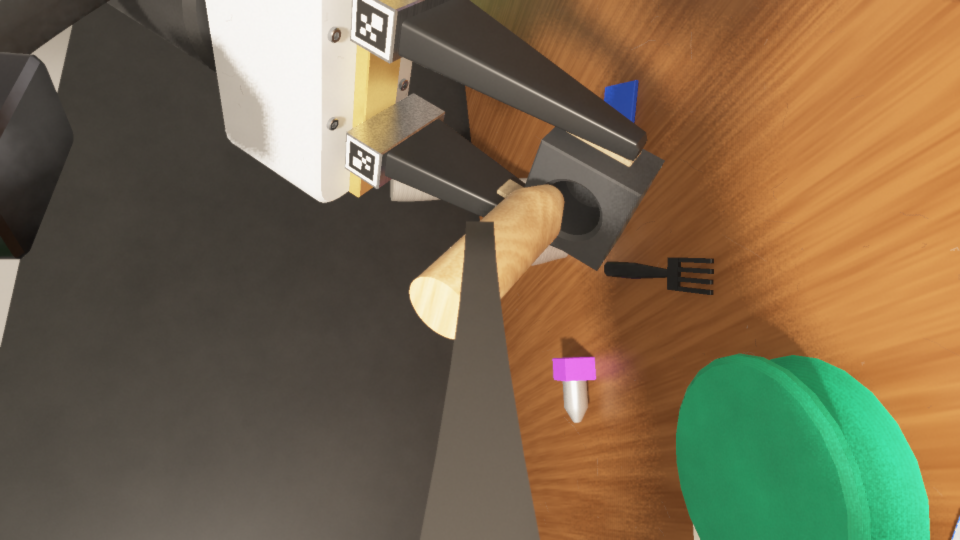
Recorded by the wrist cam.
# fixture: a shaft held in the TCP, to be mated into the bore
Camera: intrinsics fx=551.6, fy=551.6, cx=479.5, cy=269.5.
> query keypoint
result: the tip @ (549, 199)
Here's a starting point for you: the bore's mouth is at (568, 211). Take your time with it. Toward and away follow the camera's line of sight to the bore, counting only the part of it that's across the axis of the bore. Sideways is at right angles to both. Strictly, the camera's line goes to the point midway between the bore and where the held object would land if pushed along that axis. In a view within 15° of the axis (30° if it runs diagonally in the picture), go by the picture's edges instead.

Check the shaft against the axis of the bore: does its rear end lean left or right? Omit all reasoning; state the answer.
left
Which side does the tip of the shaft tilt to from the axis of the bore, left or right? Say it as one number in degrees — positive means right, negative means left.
2
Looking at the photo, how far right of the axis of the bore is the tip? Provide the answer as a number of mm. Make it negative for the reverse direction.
-7
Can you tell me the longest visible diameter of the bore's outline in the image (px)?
62 px
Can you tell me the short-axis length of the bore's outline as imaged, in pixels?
48 px
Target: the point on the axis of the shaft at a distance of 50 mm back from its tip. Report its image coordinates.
(459, 289)
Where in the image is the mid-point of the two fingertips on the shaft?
(479, 271)
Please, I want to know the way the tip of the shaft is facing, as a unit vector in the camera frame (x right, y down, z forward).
[0.54, -0.55, 0.64]
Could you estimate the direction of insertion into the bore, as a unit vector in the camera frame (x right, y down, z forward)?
[0.52, -0.57, 0.64]
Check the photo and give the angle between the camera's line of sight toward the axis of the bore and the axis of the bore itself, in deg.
40°
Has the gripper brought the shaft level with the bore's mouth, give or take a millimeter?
yes
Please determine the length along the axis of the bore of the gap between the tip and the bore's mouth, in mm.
1 mm
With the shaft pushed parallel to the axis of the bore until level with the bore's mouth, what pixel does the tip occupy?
(550, 198)
